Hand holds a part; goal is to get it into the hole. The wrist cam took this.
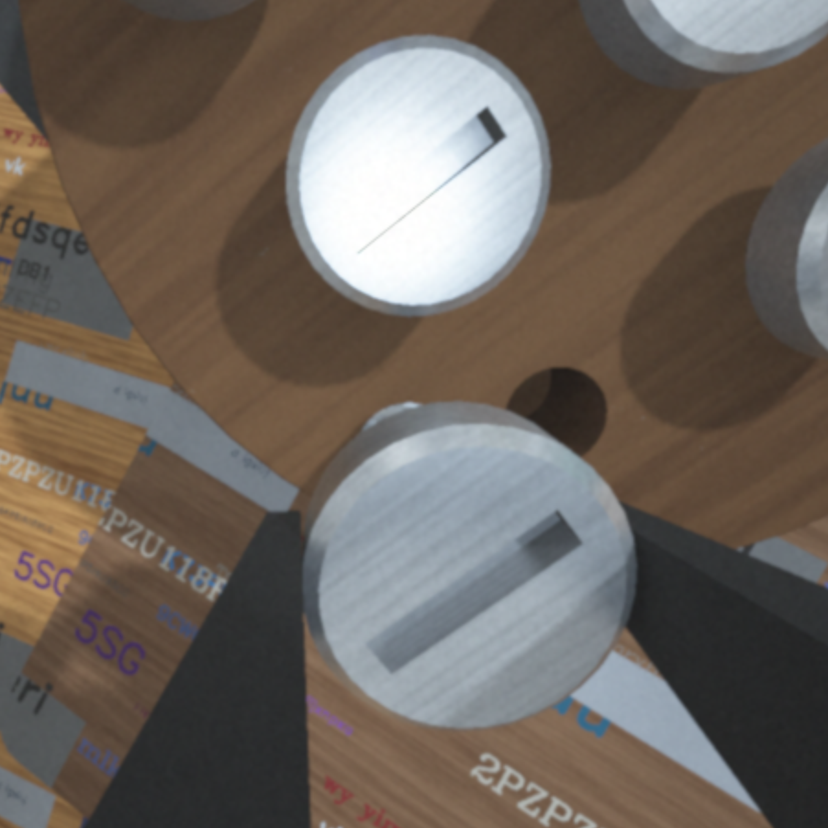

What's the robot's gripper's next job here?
Tilt the part's tail end 3° toward the bottom of the picture, pivoting on its tip. Shift the part 30 mm to the right and 6 mm toward the top of the picture. Then slide it straight in.

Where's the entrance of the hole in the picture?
[555, 417]

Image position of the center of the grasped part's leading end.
[405, 450]

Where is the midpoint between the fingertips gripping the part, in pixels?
[439, 533]

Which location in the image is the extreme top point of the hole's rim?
[560, 366]

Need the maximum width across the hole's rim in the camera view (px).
107

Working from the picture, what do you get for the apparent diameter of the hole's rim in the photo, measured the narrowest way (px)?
95

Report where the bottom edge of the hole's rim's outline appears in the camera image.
[550, 466]

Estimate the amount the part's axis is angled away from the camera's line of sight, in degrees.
17

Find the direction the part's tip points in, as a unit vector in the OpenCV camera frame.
[0.01, -0.23, 0.97]

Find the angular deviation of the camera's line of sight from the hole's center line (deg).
26

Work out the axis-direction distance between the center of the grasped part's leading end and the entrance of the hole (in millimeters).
3

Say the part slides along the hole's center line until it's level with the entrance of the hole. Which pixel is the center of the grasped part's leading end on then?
[402, 445]

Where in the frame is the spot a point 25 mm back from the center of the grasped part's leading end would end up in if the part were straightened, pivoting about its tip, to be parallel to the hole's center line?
[427, 500]

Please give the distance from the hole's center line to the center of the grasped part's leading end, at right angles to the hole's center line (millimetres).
31

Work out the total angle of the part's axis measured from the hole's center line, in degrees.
4
